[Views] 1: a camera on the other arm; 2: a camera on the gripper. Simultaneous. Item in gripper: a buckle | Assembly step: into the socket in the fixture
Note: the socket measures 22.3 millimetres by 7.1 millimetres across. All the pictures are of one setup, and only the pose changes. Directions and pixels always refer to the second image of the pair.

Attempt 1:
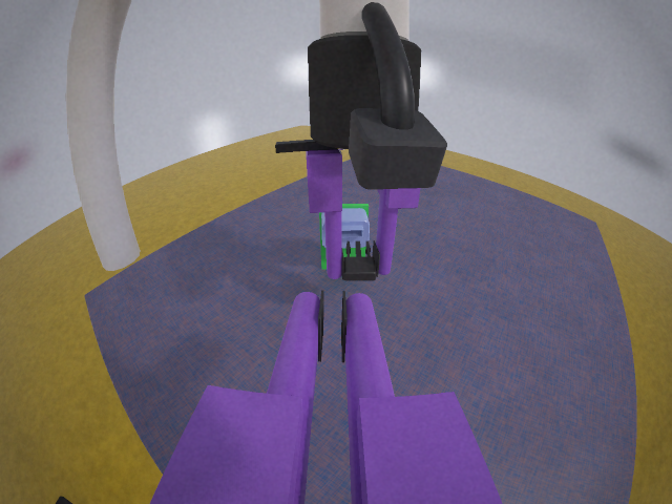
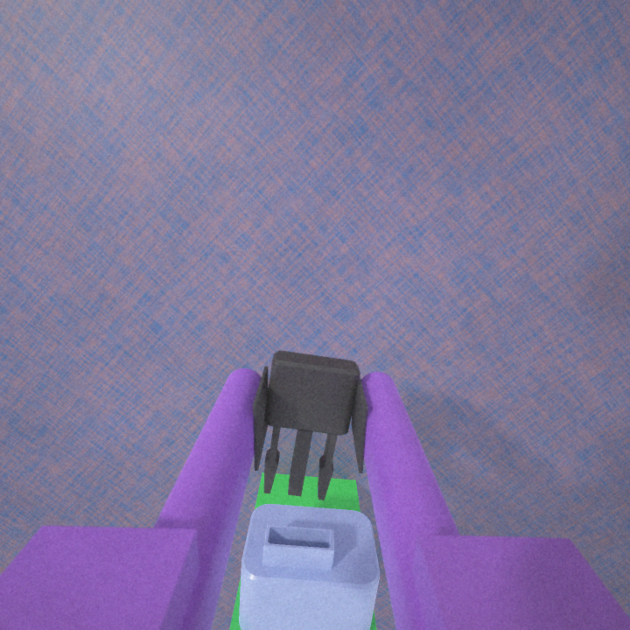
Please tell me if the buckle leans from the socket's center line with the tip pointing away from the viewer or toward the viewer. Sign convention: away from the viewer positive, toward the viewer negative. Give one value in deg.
-1

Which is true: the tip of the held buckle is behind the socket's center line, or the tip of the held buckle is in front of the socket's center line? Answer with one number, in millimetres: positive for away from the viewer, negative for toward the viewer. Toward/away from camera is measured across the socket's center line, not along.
-4

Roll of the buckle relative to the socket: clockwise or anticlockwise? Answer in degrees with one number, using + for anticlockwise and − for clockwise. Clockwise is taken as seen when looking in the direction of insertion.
1

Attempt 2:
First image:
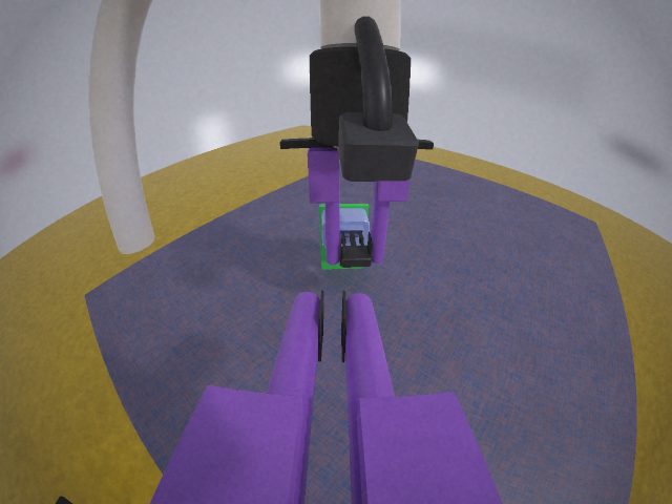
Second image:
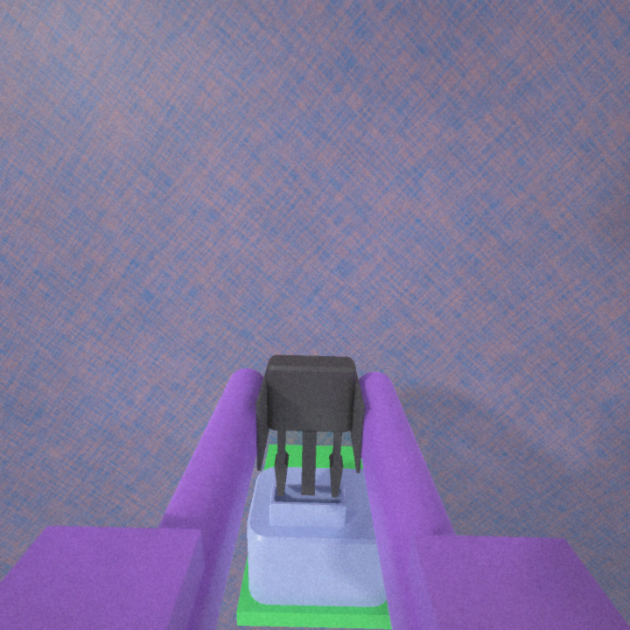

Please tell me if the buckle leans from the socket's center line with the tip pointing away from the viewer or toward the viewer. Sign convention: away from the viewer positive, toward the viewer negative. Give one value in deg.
0

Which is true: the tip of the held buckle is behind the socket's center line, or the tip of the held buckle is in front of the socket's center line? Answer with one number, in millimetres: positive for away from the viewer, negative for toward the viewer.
0

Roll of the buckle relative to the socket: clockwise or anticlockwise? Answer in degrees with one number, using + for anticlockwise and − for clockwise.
0

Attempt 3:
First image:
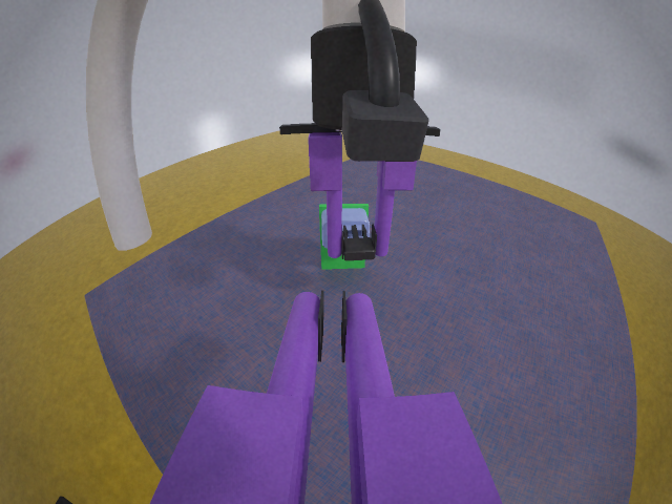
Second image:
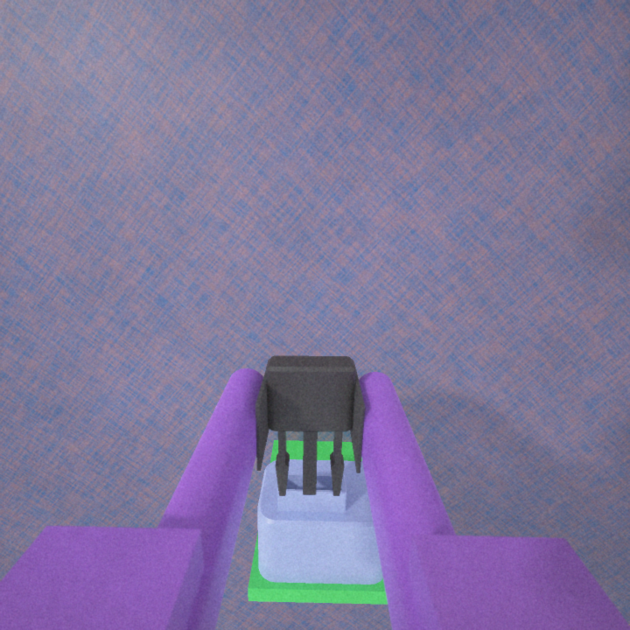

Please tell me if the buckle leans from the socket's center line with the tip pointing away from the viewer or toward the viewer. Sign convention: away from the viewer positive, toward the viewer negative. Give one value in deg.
0

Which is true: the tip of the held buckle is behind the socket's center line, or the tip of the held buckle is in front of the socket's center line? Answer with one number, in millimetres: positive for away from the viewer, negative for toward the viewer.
-12

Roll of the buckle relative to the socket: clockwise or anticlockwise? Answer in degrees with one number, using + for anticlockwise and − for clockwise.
1

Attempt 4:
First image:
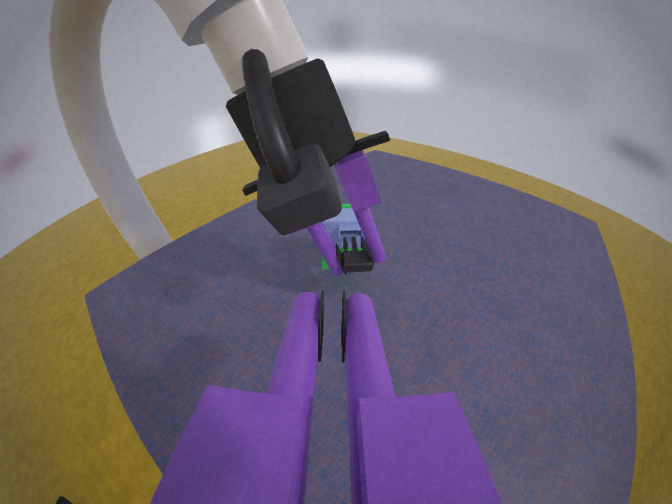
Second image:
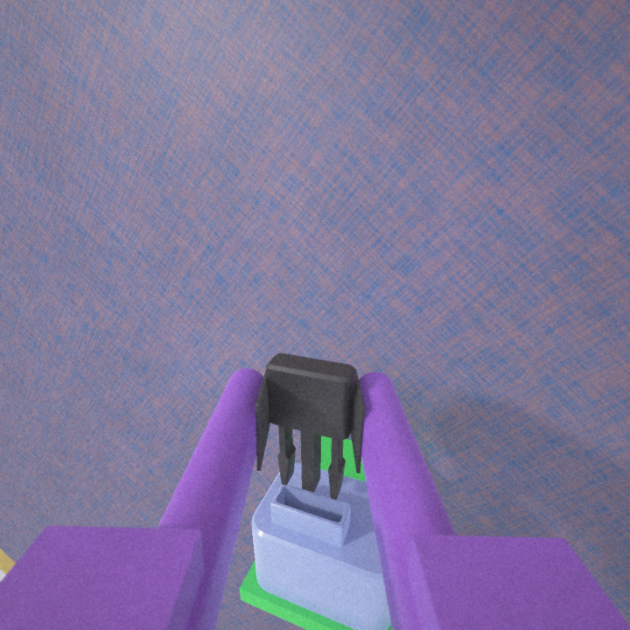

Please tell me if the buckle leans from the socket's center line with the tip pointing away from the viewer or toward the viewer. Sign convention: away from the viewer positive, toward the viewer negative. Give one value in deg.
0

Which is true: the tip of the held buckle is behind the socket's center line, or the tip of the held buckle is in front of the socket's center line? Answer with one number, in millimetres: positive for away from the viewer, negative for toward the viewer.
6

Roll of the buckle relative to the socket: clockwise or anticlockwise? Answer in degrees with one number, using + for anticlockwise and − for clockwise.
1

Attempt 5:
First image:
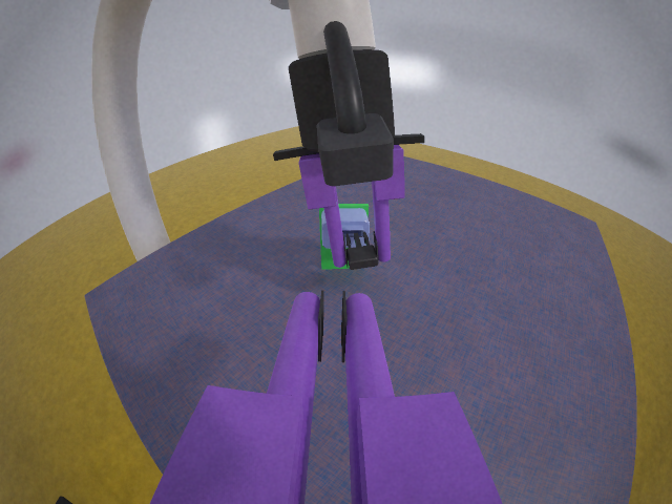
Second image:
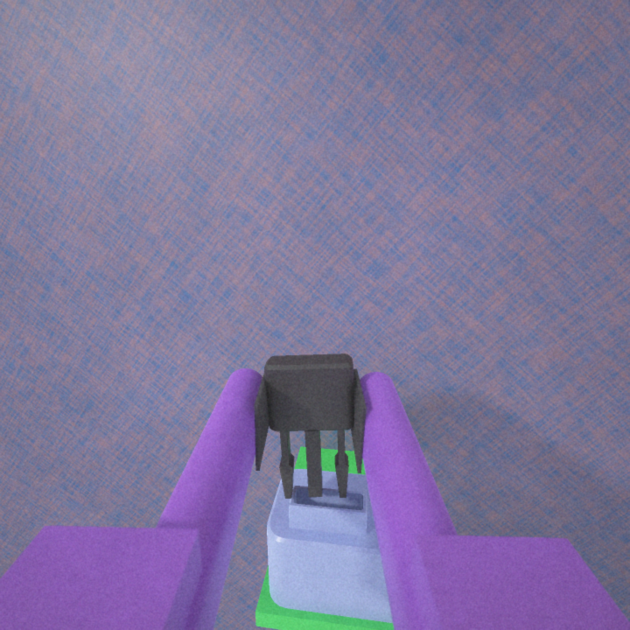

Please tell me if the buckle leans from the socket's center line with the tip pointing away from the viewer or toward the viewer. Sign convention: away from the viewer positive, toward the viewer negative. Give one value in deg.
-1

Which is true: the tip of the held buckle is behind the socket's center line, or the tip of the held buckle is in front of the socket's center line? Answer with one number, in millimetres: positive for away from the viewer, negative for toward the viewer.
2

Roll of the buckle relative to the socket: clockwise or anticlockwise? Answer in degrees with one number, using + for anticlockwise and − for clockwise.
6
